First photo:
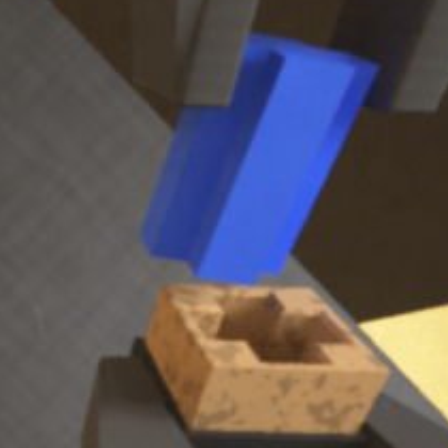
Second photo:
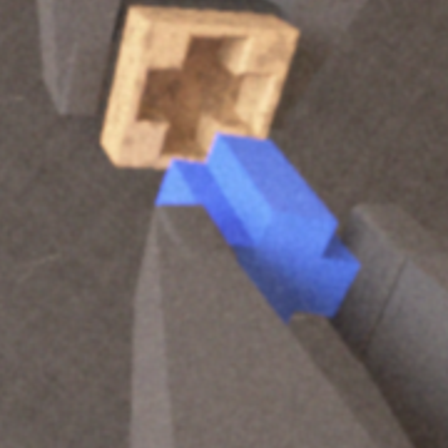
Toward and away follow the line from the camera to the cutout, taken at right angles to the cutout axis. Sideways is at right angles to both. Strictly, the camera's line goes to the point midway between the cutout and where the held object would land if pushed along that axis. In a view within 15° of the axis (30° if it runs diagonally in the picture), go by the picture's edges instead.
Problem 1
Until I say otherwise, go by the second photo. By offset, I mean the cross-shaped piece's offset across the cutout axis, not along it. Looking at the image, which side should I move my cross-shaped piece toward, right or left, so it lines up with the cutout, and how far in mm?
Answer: Left, 5 mm

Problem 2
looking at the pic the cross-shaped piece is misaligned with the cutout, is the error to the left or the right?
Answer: to the right

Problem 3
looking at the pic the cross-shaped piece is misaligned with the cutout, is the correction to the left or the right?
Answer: to the left

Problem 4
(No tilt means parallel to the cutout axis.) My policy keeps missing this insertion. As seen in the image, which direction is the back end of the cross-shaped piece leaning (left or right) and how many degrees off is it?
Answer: Left, 5 degrees

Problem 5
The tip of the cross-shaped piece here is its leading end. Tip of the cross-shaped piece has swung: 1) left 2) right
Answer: 2

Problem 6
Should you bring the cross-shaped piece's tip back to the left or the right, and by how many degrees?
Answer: The left, 5°

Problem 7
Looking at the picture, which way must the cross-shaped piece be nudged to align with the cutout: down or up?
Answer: Up

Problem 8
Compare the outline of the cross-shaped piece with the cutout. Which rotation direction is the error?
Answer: Clockwise

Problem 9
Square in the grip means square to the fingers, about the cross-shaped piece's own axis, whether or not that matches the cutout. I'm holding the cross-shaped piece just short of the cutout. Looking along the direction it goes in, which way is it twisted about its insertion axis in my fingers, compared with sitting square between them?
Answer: Clockwise

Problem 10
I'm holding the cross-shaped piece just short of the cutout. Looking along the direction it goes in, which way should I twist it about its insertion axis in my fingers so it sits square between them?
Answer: Counterclockwise

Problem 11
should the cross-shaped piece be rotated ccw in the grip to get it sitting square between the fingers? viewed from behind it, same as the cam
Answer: yes
